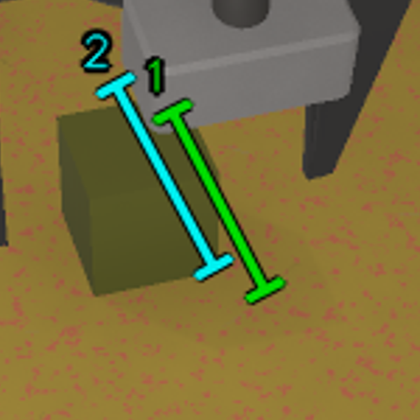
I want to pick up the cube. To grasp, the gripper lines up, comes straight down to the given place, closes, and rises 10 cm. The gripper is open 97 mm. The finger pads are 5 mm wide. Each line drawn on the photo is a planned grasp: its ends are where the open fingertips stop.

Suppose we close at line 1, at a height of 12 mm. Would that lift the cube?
No.
